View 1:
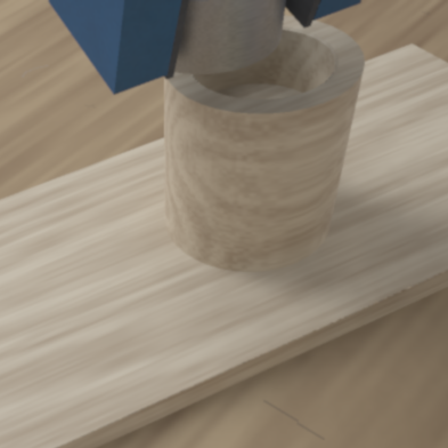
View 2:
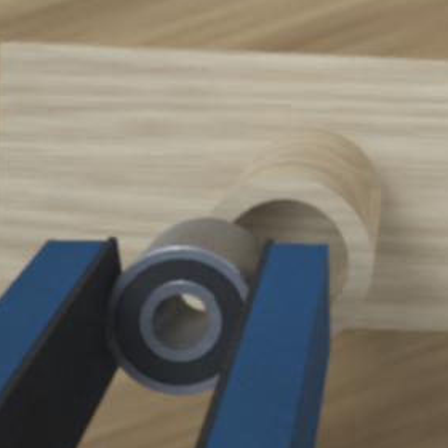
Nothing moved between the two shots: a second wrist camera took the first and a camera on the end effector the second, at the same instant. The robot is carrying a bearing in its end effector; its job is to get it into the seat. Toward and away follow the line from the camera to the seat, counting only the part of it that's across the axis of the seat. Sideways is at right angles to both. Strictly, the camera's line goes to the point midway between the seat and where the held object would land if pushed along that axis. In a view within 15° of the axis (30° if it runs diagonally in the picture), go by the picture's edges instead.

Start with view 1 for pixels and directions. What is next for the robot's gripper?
Move the bearing 0.94 cm right and 0.68 cm farther from the camera. Then push it straight in.

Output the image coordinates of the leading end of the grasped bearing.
(205, 36)

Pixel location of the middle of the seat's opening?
(261, 60)

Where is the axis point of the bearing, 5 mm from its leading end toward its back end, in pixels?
(206, 5)

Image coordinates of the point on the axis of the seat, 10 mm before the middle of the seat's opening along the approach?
(267, 2)

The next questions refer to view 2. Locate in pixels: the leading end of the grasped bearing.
(205, 284)

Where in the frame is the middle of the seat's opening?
(283, 264)

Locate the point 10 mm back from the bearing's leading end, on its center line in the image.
(184, 317)

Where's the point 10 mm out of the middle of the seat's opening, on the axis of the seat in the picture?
(270, 292)

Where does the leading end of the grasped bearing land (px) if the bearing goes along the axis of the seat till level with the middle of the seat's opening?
(220, 263)

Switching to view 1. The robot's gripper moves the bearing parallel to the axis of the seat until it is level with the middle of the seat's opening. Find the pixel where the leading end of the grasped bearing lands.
(203, 81)
